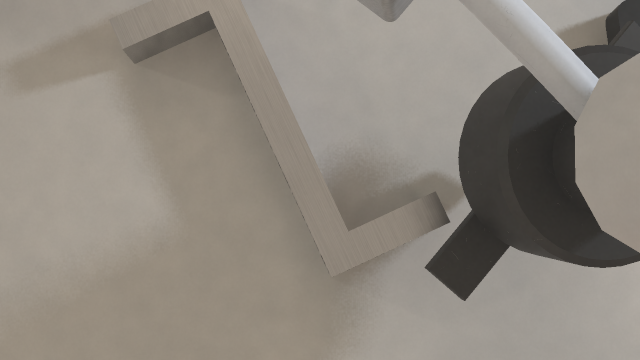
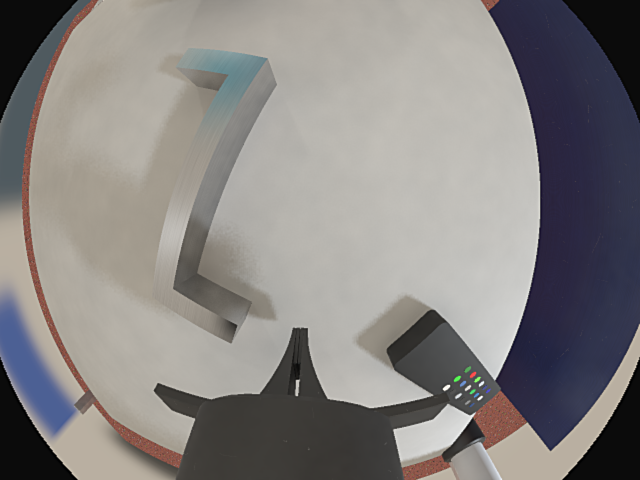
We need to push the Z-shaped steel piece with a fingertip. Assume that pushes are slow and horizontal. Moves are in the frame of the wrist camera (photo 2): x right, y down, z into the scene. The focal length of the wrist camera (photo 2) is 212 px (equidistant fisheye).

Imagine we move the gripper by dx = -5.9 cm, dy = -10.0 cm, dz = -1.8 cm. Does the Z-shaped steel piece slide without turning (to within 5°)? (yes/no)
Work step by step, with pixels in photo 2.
The push goes from (301, 336) to (195, 166).
In photo 2, it goes mostly up.
The center of mass is at (202, 183).
The push's line passes through the center of mass.
Pushing up, through the center of mass, slides it with almost no turn.
Answer: yes

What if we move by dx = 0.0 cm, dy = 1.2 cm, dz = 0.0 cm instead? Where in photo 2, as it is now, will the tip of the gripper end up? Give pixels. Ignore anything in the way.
(301, 353)

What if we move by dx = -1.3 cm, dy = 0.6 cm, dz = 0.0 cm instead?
(280, 343)

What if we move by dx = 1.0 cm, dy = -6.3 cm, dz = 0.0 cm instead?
(317, 231)
